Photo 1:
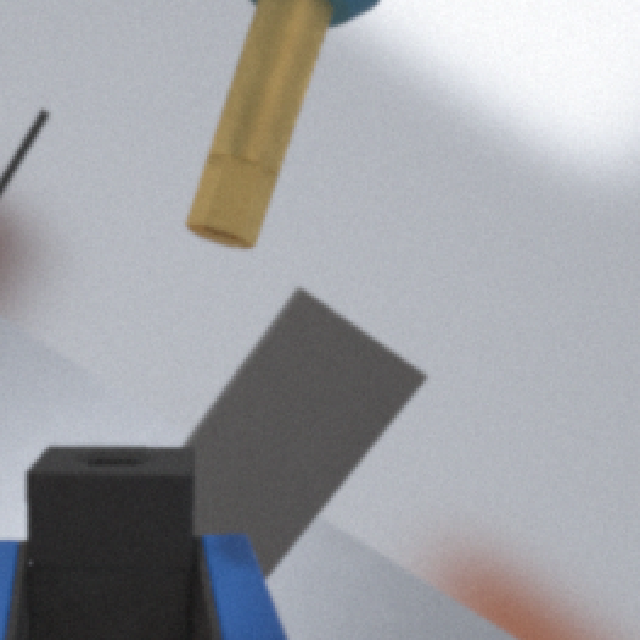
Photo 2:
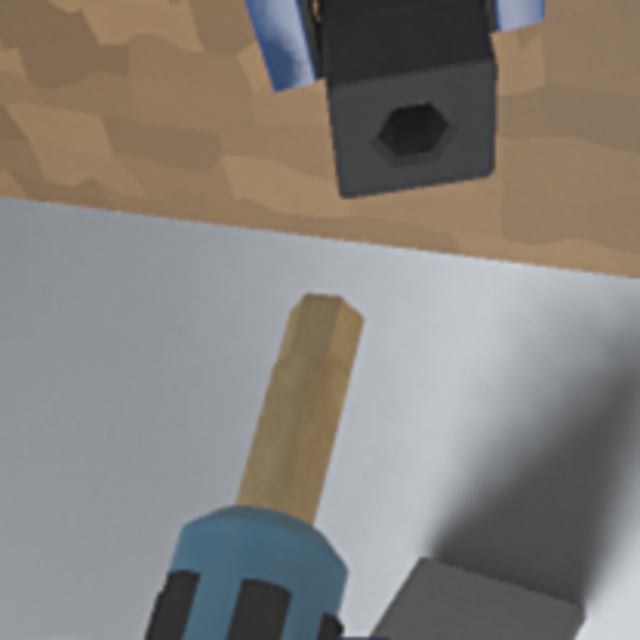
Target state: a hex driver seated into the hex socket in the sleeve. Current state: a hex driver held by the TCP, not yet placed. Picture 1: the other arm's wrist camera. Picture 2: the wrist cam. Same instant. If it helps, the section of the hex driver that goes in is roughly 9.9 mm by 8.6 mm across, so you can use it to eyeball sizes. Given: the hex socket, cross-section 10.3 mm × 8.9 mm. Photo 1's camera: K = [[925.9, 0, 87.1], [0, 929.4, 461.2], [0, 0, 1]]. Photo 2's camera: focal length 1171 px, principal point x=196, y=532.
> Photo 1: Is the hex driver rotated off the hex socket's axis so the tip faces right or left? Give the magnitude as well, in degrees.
18° left

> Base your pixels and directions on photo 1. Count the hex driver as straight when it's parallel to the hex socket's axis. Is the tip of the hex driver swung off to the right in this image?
No.

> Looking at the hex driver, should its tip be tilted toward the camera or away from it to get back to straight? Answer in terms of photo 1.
away

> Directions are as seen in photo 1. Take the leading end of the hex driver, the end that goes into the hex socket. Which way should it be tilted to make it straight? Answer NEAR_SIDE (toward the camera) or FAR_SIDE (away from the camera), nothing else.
FAR_SIDE

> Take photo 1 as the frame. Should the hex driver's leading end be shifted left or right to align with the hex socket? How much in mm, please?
14 mm left

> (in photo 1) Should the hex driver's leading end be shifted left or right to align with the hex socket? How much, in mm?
14 mm left
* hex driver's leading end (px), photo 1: x=218, y=239
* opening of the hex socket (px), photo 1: x=114, y=458
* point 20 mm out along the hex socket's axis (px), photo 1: x=114, y=317
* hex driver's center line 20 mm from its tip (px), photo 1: x=266, y=93
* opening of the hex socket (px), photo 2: x=413, y=135
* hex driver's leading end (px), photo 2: x=328, y=311
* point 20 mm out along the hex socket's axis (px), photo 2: x=430, y=239
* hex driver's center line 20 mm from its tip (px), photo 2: x=292, y=445
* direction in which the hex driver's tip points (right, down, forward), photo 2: [0.26, -0.90, 0.35]
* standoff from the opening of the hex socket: 30 mm
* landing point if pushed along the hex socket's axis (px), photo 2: x=312, y=148
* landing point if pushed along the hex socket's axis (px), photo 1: x=214, y=460

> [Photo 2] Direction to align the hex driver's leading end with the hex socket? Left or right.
right

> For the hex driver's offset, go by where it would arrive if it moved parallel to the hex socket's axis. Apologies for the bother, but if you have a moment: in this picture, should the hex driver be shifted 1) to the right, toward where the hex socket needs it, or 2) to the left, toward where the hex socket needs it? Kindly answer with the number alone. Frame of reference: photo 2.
1
